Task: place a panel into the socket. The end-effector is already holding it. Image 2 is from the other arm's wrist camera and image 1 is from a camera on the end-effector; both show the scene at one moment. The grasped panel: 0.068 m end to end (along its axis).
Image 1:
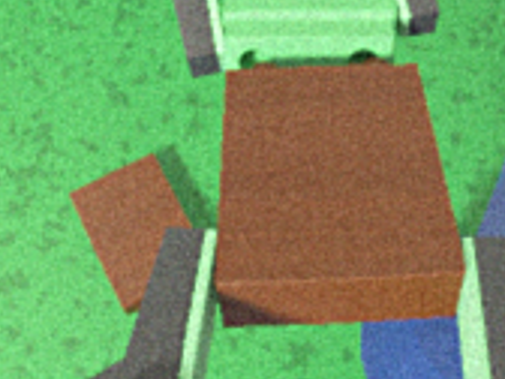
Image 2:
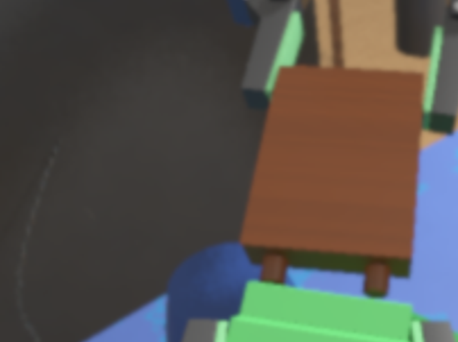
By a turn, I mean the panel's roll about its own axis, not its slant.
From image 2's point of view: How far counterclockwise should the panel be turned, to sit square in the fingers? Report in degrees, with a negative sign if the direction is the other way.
0
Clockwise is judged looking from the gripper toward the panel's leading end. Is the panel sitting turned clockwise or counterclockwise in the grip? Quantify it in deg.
0°
